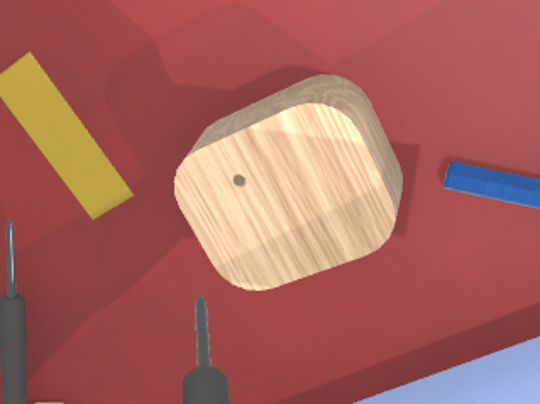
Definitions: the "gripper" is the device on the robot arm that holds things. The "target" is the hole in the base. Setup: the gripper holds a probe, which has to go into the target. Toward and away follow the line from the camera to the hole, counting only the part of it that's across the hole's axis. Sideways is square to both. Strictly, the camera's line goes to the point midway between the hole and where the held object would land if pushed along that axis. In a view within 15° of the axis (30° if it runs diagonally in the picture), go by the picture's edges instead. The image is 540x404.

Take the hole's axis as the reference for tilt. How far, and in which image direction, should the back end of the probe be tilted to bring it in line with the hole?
16° to the left
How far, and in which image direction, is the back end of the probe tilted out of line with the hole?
16° to the right
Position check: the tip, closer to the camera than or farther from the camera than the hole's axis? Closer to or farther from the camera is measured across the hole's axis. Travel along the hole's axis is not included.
Farther
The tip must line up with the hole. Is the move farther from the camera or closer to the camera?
Closer
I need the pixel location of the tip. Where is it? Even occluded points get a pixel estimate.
[200, 294]
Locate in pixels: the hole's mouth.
[238, 181]
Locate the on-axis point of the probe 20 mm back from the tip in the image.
[203, 350]
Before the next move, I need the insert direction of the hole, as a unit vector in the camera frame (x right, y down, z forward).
[0.30, -0.52, 0.80]
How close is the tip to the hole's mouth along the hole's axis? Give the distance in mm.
44.9 mm
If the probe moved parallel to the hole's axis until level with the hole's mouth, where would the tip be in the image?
[246, 205]
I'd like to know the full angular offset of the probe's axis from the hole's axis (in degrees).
17
